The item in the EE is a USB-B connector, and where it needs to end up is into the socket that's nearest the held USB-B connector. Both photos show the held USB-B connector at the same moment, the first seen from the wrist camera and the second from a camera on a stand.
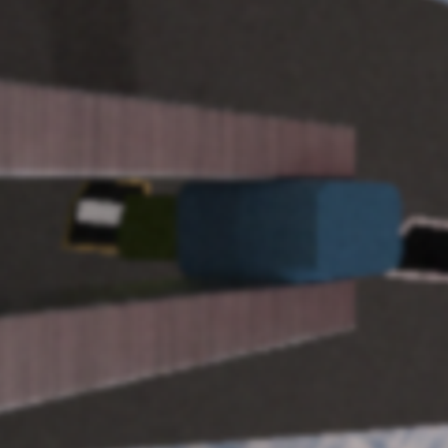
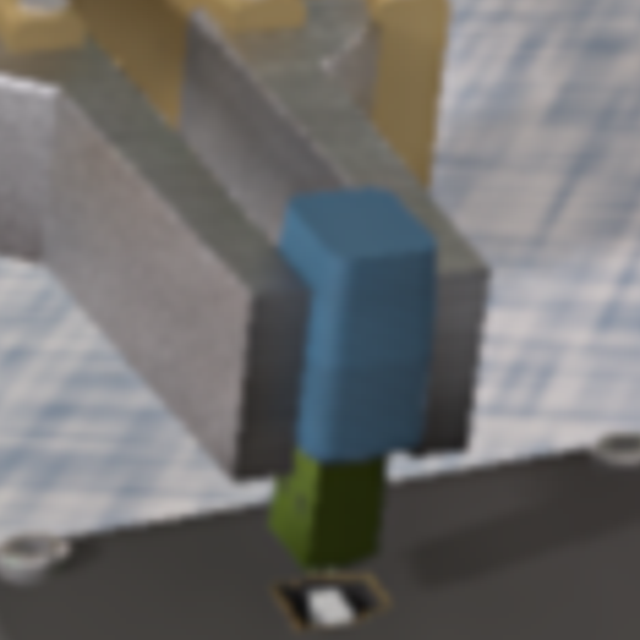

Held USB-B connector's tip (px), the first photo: (148, 225)
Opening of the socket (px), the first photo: (112, 214)
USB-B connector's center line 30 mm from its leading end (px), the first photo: (354, 229)
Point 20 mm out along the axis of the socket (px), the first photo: (216, 234)
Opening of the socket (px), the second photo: (332, 599)
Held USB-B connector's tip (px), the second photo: (326, 546)
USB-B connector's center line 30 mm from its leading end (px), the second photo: (361, 231)
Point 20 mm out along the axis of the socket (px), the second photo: (320, 384)
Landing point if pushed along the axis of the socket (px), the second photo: (329, 606)
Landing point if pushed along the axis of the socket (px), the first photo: (120, 220)
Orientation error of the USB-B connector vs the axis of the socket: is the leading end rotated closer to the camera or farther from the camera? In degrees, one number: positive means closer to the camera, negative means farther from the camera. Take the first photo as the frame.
7
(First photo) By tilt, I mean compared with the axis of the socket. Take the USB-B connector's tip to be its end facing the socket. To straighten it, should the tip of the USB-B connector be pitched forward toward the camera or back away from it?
The tip should be pitched back away from the camera.
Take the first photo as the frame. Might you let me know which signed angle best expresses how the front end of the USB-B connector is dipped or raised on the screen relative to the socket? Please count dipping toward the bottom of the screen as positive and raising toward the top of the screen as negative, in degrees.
+7°
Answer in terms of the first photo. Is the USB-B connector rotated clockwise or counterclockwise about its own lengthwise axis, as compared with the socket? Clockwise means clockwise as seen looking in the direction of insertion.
Counterclockwise
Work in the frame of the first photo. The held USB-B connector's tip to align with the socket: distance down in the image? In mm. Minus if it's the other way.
-0.5
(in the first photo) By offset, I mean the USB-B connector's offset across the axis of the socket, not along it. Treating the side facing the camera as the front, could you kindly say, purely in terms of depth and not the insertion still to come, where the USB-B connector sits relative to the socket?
Behind it
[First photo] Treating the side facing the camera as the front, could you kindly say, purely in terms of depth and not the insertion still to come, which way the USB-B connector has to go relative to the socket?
Toward the front
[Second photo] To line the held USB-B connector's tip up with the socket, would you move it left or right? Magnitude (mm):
Right, 0.3 mm
